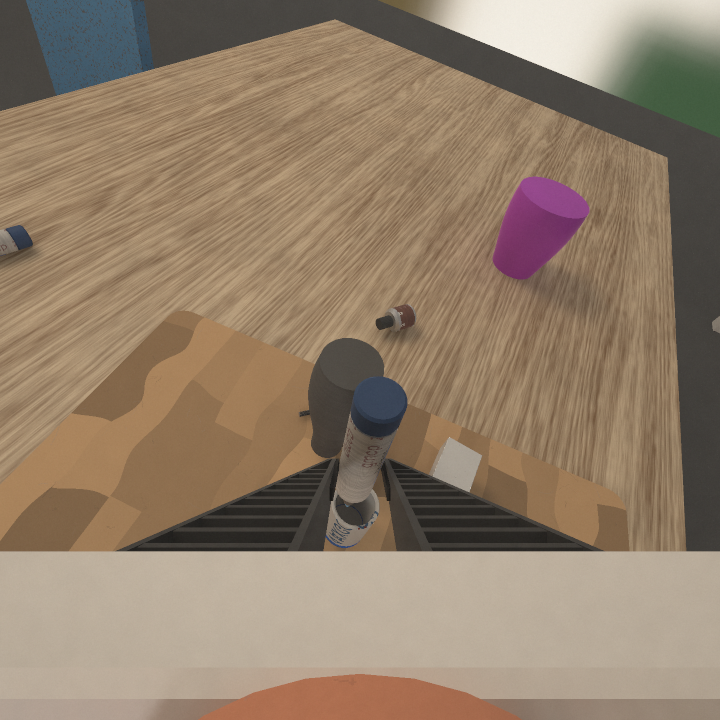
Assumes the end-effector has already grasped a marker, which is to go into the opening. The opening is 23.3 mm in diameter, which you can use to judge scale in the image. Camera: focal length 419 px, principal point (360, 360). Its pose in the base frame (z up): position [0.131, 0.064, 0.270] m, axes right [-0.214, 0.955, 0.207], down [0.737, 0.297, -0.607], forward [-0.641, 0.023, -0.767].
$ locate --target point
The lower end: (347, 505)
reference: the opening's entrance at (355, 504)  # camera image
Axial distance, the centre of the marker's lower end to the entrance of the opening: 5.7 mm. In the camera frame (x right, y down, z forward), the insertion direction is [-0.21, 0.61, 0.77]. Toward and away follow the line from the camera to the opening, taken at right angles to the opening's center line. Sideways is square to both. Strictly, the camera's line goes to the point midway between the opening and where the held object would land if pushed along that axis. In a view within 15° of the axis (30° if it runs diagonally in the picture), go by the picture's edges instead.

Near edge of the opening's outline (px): (346, 522)
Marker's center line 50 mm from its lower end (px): (357, 471)
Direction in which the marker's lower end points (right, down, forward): [-0.12, 0.58, 0.81]
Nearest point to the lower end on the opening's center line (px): (358, 500)
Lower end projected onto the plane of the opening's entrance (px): (345, 508)
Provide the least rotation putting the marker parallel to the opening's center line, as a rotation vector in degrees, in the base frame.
[-4, -4, 0]
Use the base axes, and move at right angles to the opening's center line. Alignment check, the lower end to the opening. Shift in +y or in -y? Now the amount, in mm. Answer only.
+y, 5.2 mm
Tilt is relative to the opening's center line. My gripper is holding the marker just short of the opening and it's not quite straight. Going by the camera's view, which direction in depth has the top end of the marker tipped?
Toward the camera
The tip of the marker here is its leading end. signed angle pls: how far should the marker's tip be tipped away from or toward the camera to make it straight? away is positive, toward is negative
-5°
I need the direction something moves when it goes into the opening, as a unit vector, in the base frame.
[0.00, 0.00, -1.00]
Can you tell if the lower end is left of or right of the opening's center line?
Left
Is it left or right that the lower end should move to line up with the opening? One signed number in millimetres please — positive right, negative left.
3.9
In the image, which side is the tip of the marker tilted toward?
Right
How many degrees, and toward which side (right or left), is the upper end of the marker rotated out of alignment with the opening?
3° to the left
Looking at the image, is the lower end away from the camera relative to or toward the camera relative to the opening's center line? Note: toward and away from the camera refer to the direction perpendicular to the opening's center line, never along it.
Toward
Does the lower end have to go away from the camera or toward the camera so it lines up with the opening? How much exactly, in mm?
Away, 5.5 mm
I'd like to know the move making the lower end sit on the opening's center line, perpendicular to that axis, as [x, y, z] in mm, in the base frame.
[-4.3, 5.2, 0.0]
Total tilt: 6°
